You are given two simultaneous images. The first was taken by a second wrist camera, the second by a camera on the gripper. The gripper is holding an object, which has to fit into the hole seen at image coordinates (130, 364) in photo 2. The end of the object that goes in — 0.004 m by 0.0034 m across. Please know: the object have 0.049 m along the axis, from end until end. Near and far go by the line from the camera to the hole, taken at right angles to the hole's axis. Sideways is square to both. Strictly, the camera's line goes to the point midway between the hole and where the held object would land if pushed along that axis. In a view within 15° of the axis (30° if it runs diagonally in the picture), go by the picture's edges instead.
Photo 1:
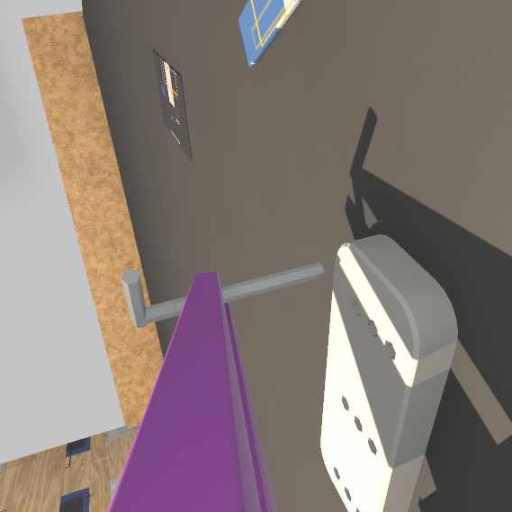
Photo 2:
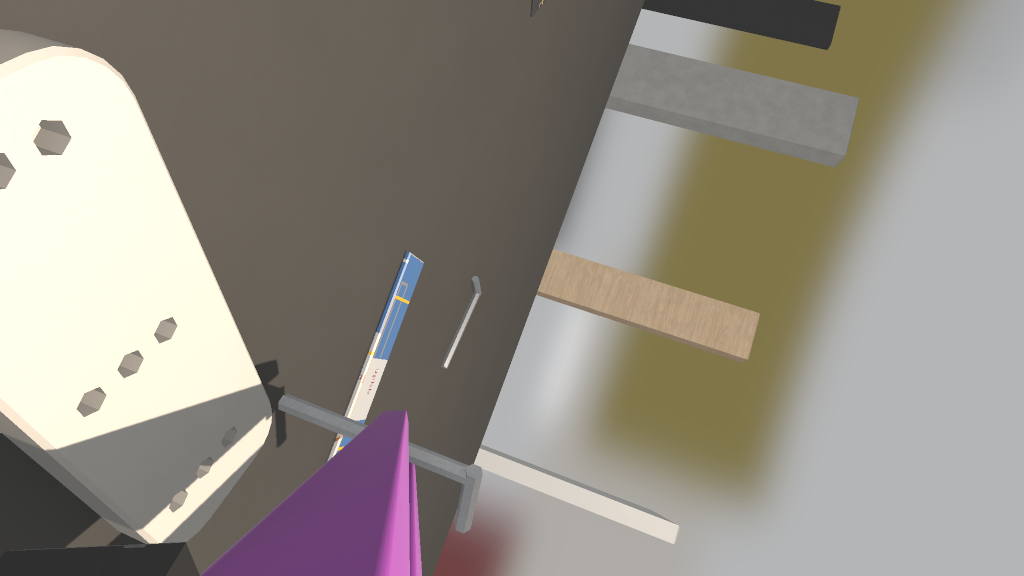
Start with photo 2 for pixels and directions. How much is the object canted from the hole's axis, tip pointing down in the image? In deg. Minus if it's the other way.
0

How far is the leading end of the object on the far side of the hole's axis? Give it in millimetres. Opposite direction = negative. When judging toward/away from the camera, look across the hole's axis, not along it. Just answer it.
44.6

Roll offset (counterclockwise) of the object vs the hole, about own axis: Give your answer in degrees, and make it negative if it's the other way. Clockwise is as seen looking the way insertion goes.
-17
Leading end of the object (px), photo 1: (321, 269)
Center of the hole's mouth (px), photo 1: (358, 423)
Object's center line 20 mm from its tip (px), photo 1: (248, 288)
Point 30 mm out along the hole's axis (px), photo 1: (255, 458)
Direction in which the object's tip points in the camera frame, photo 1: [0.95, -0.23, 0.22]
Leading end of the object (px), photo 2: (282, 401)
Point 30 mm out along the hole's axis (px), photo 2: (297, 432)
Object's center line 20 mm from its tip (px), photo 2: (359, 432)
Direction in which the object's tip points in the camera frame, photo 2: [-0.93, -0.31, 0.18]
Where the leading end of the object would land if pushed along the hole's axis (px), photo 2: (271, 396)
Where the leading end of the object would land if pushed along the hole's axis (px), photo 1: (332, 266)
